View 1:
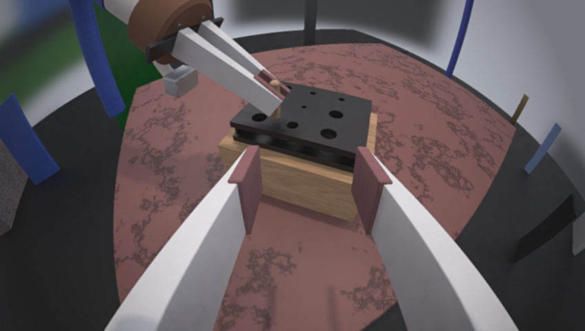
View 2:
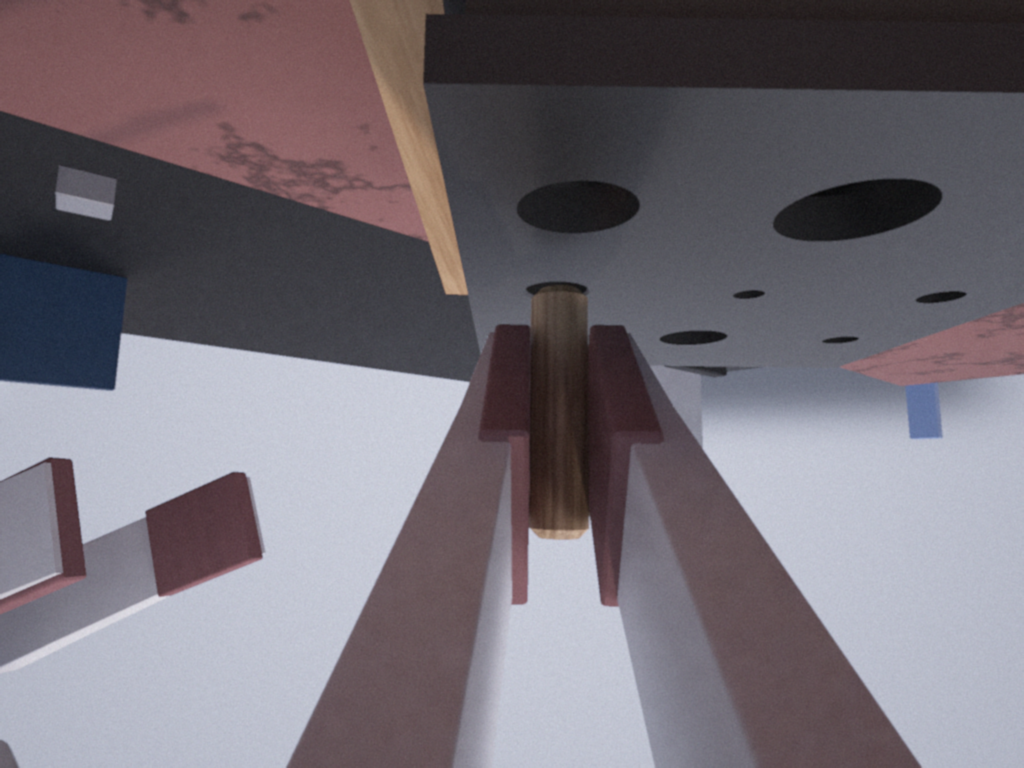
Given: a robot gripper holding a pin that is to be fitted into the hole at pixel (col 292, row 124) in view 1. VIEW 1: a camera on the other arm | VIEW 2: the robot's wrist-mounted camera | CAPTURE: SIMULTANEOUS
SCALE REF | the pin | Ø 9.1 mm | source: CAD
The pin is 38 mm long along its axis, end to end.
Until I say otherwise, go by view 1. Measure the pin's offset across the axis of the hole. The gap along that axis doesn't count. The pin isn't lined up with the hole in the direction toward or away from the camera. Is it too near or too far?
Too far

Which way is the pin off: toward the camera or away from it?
Away from the camera, 6 mm.

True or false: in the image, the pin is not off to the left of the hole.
False
